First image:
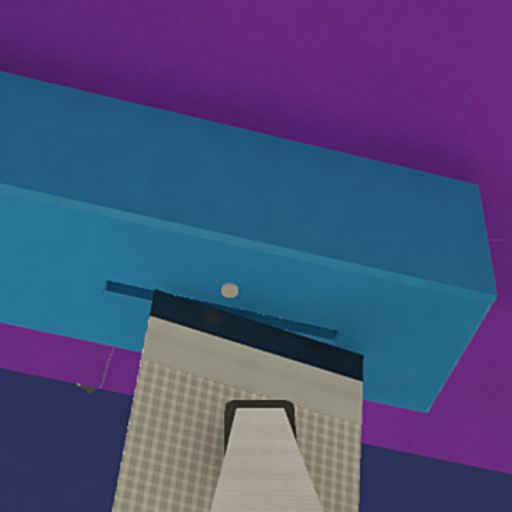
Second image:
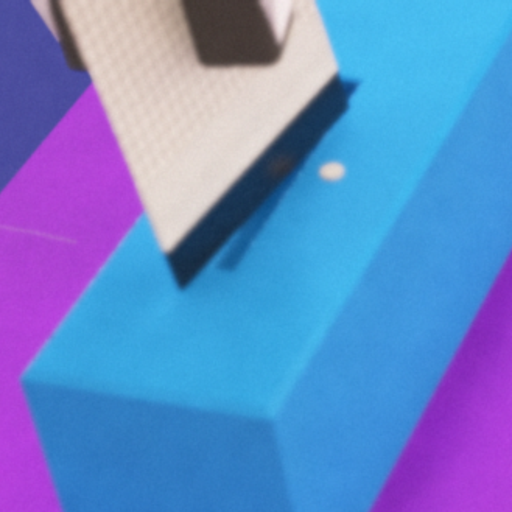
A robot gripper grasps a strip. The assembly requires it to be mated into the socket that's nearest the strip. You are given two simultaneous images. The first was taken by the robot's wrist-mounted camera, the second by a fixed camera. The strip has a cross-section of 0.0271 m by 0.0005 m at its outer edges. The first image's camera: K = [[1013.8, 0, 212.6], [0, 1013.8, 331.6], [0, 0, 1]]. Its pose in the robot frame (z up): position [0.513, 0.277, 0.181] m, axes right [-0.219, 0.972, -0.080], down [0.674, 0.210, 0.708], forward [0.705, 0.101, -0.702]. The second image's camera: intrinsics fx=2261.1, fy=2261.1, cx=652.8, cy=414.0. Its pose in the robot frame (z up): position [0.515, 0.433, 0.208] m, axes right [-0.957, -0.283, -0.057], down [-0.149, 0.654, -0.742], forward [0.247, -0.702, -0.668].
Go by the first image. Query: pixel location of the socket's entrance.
(222, 312)

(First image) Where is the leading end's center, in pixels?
(261, 323)

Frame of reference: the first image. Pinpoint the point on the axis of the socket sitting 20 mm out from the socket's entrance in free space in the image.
(208, 443)

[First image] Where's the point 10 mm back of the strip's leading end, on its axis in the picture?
(253, 393)

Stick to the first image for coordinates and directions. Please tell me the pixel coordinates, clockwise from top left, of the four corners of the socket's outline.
(107, 281), (337, 332), (333, 341), (105, 292)

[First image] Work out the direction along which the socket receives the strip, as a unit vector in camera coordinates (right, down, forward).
[0.08, -0.71, 0.70]

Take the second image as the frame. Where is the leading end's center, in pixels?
(268, 194)

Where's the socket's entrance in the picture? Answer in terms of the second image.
(290, 168)

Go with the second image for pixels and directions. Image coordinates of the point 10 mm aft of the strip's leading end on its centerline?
(231, 95)

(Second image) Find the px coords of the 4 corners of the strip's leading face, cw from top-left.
(342, 111), (346, 111), (187, 286), (182, 285)

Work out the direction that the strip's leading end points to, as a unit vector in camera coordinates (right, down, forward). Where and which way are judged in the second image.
[0.20, 0.76, 0.62]

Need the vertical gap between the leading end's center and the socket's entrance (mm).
0.7 mm

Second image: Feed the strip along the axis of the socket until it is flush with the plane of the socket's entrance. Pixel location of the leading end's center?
(269, 201)

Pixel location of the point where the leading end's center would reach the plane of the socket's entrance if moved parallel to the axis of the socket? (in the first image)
(261, 320)

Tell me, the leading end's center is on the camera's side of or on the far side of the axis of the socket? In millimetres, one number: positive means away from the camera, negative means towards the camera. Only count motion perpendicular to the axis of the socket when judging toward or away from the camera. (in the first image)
0.7

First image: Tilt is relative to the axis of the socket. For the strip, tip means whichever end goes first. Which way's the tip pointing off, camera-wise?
Toward the camera.

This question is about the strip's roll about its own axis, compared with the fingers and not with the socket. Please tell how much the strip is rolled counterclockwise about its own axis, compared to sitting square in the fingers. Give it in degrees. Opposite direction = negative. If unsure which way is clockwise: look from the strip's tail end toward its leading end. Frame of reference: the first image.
-20

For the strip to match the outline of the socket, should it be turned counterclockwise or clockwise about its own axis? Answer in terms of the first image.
Counterclockwise

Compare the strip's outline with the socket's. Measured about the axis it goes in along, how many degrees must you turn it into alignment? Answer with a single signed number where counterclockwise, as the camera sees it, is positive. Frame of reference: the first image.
+8 degrees

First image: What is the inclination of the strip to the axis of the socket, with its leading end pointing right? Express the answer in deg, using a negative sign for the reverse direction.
2

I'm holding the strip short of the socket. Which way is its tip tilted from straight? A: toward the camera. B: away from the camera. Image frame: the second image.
A

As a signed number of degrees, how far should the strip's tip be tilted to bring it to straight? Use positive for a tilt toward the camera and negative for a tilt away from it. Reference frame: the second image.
-4°

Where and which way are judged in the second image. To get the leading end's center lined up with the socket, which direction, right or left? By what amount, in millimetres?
Right, 2.3 mm

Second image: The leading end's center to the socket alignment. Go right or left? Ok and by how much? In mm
Right, 2.3 mm
